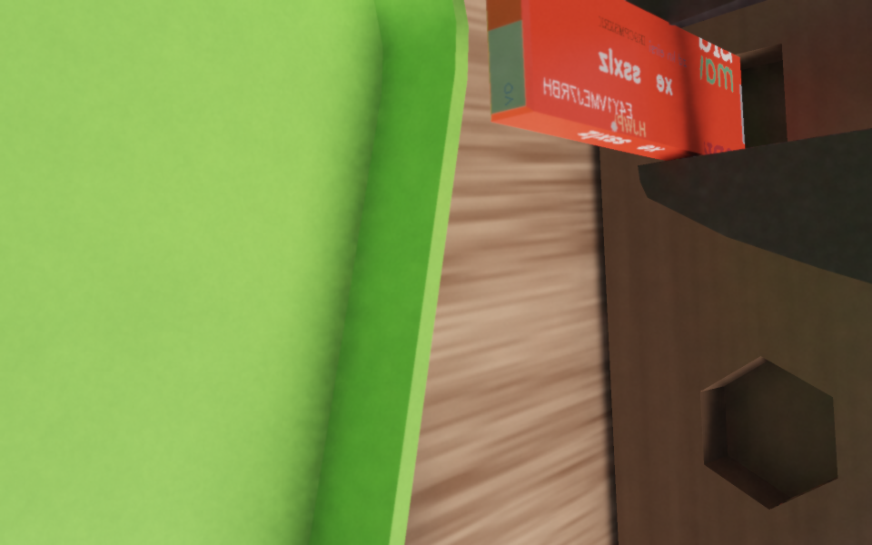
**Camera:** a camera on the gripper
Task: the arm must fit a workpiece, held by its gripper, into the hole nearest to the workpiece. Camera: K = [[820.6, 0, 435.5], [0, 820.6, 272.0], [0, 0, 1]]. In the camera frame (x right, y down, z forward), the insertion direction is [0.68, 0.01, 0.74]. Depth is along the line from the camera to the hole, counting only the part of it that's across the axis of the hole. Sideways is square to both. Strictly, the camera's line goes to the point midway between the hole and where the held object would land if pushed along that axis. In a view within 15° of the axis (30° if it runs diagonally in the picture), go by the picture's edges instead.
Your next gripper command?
It's lined up and straight, so slide it straight in.
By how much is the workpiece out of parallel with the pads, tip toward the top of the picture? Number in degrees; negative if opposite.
-11
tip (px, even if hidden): (726, 115)
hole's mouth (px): (747, 122)
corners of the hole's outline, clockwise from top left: (708, 61), (781, 43), (790, 189), (715, 198)
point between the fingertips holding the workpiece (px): (637, 103)
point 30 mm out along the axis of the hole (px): (666, 93)
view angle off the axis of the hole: 24°
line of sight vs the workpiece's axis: 25°
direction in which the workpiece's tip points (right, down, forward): [0.68, 0.00, 0.74]
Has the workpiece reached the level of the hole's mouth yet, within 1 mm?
no
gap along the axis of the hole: 7 mm
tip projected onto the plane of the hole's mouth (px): (742, 120)
